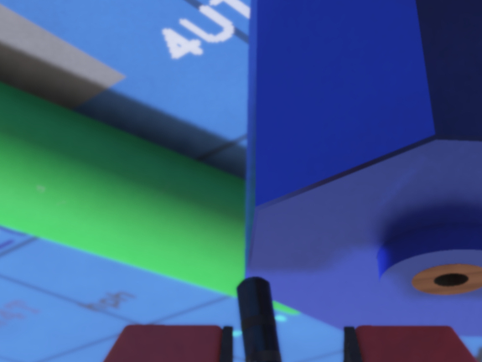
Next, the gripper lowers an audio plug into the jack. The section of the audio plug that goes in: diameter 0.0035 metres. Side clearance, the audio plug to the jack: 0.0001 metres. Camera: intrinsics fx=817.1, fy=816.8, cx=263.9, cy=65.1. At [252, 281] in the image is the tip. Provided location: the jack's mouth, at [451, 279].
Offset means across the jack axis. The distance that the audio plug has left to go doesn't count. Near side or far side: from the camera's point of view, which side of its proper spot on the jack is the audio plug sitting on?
Near side
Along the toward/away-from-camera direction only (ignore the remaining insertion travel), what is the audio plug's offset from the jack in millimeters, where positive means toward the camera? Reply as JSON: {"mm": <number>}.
{"mm": 7.5}
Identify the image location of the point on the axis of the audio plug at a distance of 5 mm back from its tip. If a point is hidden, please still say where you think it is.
[259, 329]
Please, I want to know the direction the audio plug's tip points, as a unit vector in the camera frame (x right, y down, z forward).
[-0.14, -0.78, 0.61]
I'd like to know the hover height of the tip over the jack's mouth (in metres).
0.0023
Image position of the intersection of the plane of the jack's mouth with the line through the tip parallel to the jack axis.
[252, 260]
